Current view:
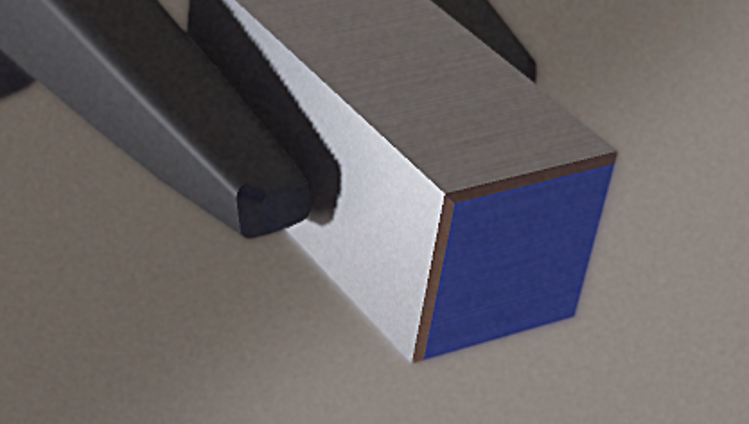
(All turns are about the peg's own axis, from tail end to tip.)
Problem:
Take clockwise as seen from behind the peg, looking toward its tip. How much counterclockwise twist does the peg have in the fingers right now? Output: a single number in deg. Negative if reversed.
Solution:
13
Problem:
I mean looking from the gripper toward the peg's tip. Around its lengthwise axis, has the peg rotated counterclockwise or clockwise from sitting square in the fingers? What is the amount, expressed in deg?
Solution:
counterclockwise, 13 degrees
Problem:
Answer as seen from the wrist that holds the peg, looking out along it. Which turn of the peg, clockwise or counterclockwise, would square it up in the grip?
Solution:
clockwise
